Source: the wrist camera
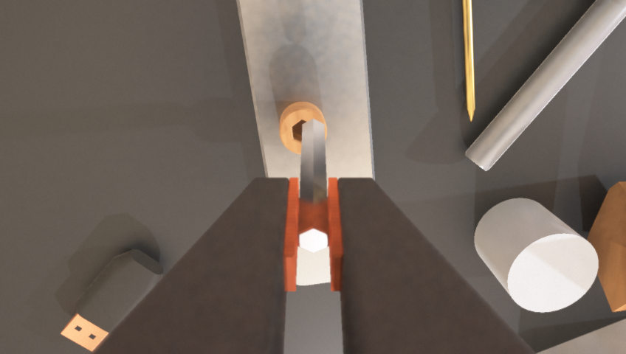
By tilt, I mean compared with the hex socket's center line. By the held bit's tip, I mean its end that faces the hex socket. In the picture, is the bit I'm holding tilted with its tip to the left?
No
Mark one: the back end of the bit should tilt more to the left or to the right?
right
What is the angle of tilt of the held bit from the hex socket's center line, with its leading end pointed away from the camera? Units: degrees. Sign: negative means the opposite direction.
-11.2
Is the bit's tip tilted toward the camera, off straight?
Yes.
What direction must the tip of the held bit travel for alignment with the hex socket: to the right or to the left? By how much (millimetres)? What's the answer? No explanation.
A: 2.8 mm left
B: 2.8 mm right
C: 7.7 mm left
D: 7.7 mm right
A
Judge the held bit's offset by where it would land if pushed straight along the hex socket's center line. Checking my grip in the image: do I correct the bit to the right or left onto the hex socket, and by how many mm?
Left, 2.8 mm
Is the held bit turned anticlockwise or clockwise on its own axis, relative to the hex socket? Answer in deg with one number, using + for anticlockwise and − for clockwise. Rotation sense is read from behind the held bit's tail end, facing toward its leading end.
-6.2
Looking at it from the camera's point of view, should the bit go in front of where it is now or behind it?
behind
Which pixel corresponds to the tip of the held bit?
(313, 129)
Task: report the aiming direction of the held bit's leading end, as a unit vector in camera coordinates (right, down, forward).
[0.00, -0.55, 0.84]
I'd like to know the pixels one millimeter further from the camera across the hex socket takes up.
3.5
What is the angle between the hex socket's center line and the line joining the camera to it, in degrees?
15.7°
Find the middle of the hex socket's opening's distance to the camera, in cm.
12.4 cm
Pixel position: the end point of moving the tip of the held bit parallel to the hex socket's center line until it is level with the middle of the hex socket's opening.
(312, 125)
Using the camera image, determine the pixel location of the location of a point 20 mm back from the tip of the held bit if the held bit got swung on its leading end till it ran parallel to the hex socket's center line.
(318, 152)
